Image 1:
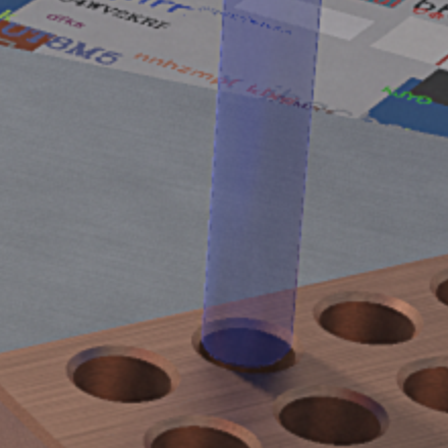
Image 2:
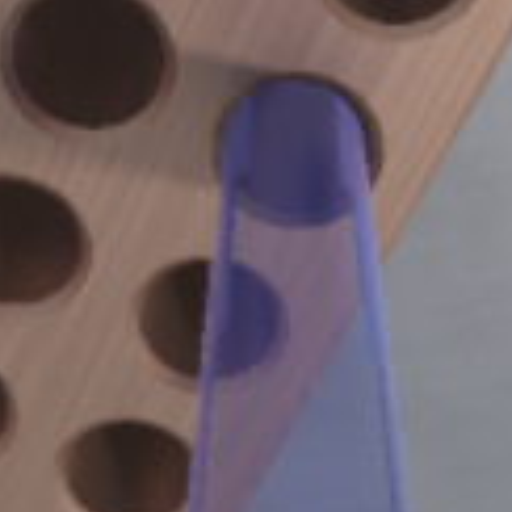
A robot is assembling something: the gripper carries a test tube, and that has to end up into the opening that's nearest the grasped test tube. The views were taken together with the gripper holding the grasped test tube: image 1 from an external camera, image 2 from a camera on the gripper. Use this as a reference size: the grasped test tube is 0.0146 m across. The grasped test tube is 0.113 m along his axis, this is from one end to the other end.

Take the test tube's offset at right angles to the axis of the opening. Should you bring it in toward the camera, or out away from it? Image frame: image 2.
Out away from it
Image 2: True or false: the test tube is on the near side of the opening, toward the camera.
True
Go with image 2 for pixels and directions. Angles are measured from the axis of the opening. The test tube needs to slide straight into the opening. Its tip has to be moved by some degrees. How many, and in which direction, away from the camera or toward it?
5.5 degrees, toward the camera.
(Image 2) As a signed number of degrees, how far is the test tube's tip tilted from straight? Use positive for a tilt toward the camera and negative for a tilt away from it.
-5.5°
